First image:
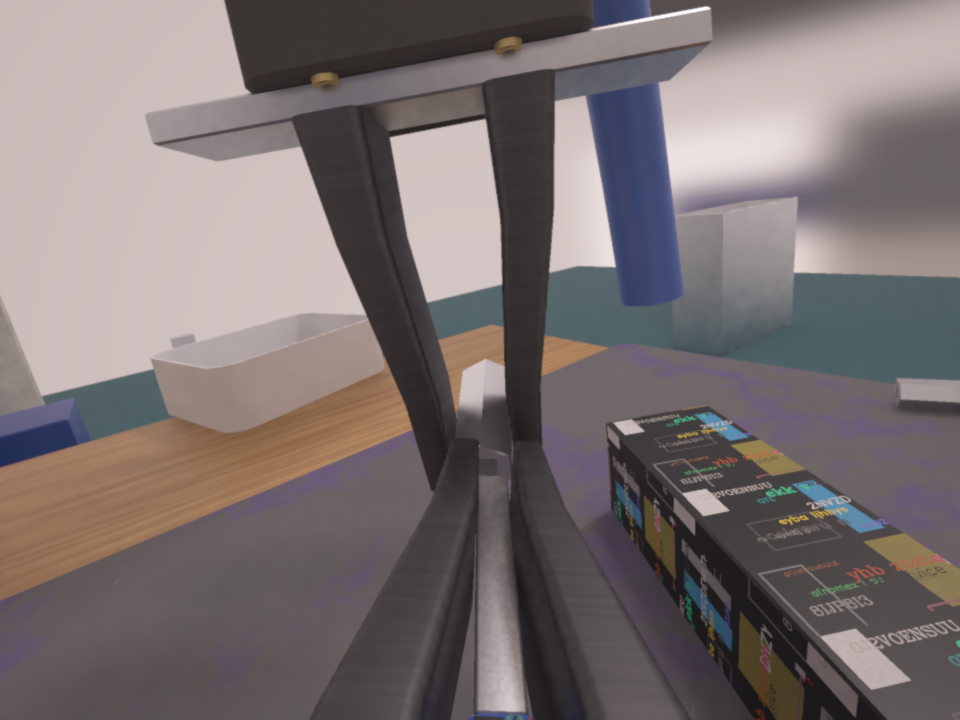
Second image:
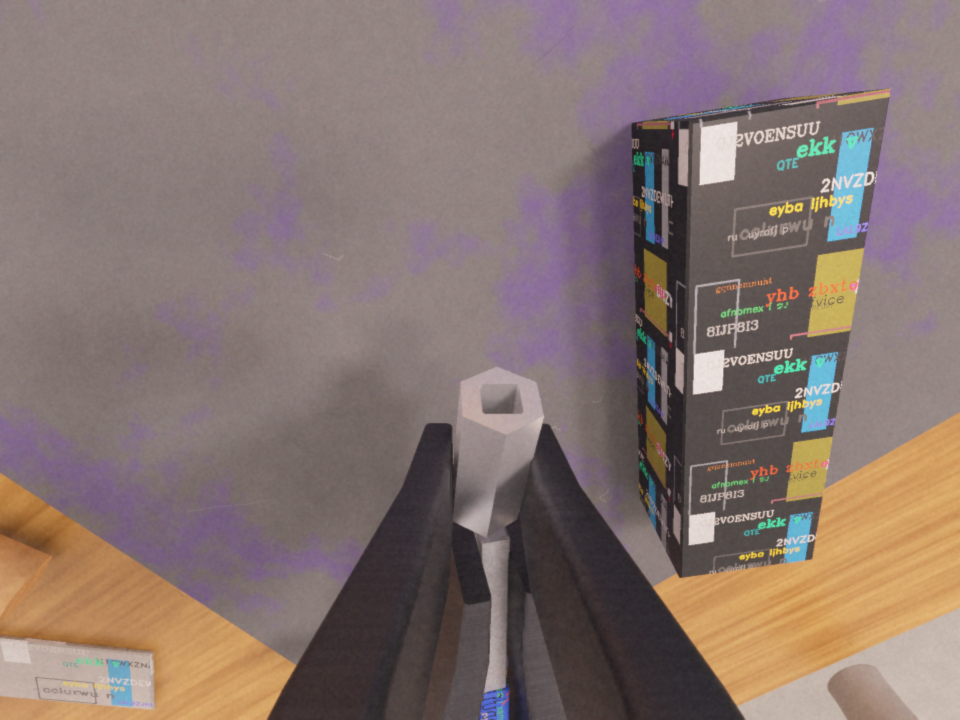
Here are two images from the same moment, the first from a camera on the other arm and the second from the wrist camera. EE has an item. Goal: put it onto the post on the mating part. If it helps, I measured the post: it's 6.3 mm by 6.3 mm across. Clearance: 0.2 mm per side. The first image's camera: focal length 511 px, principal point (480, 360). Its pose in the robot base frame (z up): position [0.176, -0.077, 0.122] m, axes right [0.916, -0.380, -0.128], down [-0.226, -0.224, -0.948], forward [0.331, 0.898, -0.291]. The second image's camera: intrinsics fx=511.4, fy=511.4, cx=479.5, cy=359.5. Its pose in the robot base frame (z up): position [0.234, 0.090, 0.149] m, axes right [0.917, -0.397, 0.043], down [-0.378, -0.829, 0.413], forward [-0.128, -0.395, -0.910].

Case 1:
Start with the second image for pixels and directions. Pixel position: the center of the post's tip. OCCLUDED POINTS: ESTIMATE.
(492, 528)
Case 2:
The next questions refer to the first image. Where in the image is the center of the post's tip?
(491, 487)
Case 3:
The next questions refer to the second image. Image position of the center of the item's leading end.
(483, 504)
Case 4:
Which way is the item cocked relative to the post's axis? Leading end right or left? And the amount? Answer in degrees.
6° left
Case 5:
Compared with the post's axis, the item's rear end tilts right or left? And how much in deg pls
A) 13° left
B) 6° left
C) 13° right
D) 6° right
D
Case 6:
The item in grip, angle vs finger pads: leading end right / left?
left
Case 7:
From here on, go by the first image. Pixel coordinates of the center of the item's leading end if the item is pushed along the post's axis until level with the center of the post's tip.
(483, 486)
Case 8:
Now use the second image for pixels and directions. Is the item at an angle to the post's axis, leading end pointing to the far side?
yes
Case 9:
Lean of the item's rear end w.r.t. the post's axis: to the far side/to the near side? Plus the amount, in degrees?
16° to the near side
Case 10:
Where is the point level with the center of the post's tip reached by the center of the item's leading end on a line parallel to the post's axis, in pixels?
(483, 530)
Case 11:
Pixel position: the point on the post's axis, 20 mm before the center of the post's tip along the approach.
(492, 452)
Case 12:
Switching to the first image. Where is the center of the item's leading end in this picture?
(482, 469)
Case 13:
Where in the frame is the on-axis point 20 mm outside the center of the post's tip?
(490, 442)
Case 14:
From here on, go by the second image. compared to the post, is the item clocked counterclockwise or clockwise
clockwise
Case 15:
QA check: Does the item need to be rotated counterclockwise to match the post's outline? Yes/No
Yes
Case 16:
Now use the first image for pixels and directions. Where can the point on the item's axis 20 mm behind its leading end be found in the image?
(486, 410)
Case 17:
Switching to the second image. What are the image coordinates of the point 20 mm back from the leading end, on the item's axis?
(493, 445)
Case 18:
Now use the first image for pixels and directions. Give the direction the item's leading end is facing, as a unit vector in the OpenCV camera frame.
[-0.05, 0.59, -0.81]
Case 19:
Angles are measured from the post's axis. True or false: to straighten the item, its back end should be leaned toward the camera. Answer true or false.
false
